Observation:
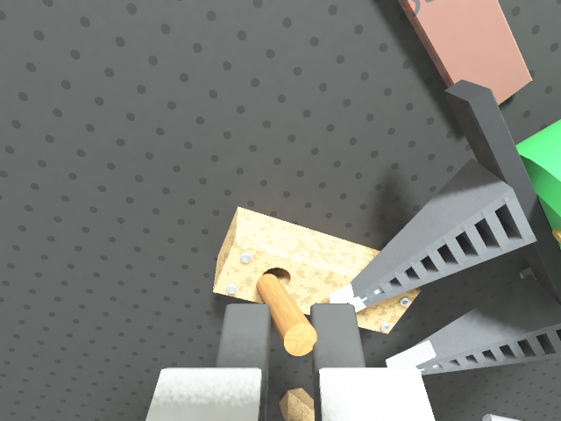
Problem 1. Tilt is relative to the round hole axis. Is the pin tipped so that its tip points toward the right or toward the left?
Its tip points toward the left.

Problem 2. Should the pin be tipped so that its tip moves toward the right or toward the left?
Its tip should move toward the right.

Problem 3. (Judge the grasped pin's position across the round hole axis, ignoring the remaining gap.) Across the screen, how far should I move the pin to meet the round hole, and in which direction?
3 mm to the right

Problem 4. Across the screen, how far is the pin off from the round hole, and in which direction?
3 mm to the left

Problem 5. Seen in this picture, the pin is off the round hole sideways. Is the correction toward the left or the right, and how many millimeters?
Toward the right, 3 mm

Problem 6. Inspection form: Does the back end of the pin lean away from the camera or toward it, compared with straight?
The back end leans 22° toward the camera.

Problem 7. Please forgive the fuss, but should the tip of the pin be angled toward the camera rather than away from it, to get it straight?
Yes

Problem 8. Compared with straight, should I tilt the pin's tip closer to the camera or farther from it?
Closer to the camera.
